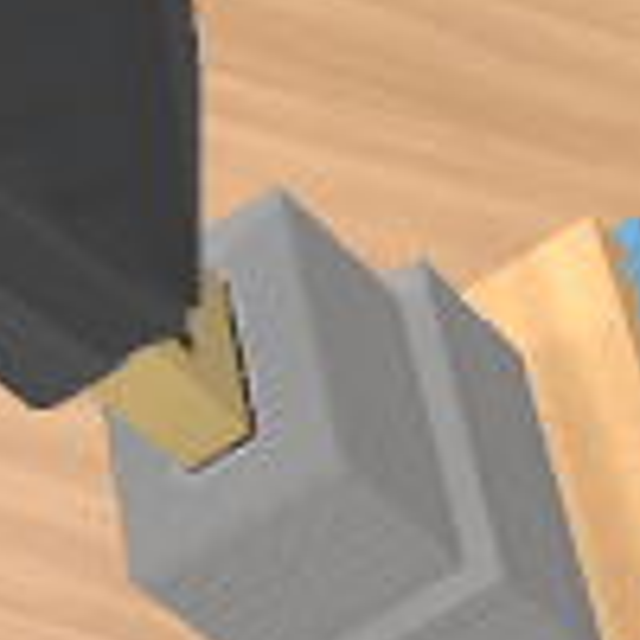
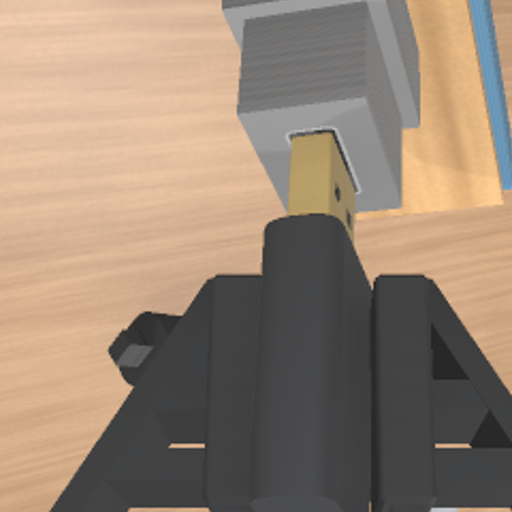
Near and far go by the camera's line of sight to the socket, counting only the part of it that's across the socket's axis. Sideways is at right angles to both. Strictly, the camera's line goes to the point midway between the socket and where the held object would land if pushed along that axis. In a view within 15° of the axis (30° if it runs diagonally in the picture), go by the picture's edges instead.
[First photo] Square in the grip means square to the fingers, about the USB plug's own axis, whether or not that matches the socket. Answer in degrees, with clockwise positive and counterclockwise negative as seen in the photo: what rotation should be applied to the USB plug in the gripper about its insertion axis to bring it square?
+14.1°
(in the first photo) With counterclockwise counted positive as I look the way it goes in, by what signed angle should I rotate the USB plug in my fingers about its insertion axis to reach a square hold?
-14.1°
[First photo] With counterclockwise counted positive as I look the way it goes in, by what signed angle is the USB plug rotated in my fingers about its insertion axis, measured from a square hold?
14.1°
